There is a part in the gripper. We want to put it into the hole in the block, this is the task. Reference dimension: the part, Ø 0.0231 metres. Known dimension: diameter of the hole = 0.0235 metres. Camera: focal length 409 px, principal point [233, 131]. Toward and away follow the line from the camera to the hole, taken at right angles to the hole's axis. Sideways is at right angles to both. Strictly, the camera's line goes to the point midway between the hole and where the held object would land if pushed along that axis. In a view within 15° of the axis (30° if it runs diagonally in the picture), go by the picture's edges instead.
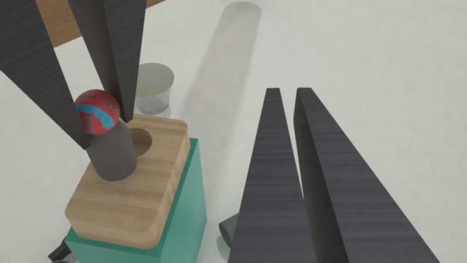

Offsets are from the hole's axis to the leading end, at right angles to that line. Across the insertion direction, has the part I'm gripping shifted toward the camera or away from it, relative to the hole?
It has shifted toward the camera.

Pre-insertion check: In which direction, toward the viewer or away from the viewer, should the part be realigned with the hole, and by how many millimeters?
Away from the viewer, 12.7 mm

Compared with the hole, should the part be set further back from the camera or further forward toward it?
Further back

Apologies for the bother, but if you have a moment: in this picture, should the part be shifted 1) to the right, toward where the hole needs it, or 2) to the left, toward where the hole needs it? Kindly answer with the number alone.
1

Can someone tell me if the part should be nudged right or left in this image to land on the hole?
It should be nudged right.

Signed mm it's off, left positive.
11.7 mm

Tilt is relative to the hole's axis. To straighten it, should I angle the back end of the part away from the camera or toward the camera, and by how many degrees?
Away from the camera, 7 degrees
